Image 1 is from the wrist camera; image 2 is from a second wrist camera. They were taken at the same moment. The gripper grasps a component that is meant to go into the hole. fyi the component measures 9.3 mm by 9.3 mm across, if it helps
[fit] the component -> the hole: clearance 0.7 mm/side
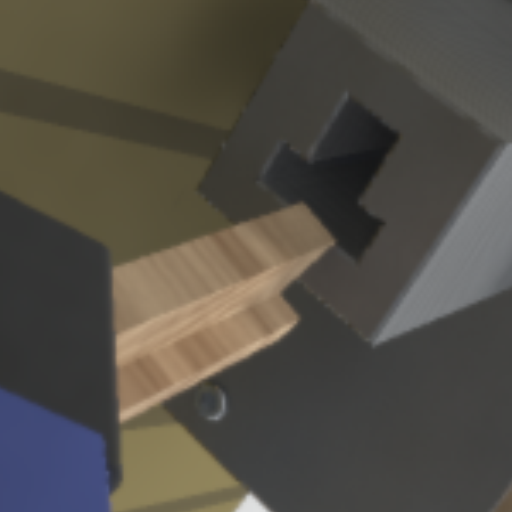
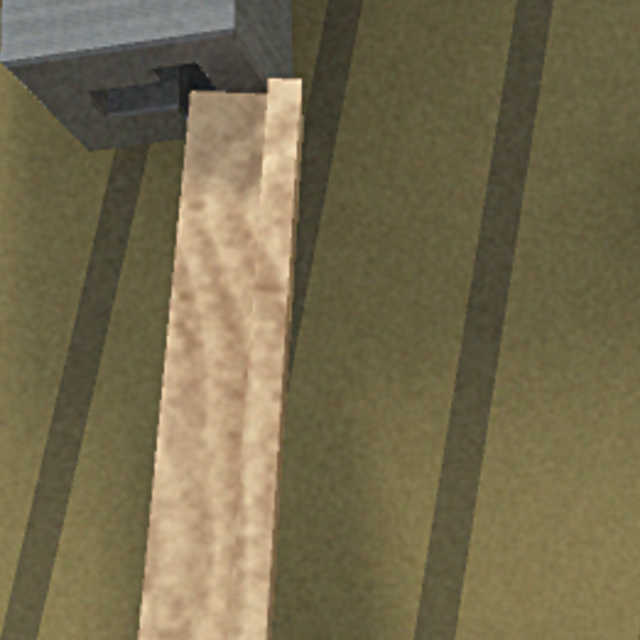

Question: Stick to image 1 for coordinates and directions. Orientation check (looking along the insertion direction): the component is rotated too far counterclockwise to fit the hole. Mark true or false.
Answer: False

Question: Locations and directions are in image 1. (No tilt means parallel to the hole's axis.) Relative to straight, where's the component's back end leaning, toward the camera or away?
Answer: It's leaning toward the camera.

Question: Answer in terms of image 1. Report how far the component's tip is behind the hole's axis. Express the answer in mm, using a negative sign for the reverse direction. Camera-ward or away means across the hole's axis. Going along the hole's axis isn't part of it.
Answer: 6

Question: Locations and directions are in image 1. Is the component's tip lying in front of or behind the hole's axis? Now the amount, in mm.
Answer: behind, 6 mm

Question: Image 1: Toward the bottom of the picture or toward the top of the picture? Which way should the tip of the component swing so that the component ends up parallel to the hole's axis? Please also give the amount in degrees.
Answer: down, 2 degrees

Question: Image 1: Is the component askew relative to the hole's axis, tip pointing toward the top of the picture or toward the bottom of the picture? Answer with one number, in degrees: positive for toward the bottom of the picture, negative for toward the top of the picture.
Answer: -2
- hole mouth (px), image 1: (338,169)
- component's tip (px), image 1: (279,258)
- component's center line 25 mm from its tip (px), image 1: (137,317)
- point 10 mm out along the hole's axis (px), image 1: (276,182)
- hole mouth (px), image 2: (155,97)
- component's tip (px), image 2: (247,104)
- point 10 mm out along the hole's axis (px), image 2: (156,205)
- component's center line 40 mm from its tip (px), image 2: (210,574)
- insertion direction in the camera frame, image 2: [-0.04, -0.93, 0.35]
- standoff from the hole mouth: 2 mm
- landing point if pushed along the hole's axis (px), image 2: (246,82)
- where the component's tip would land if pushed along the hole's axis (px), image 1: (292,254)
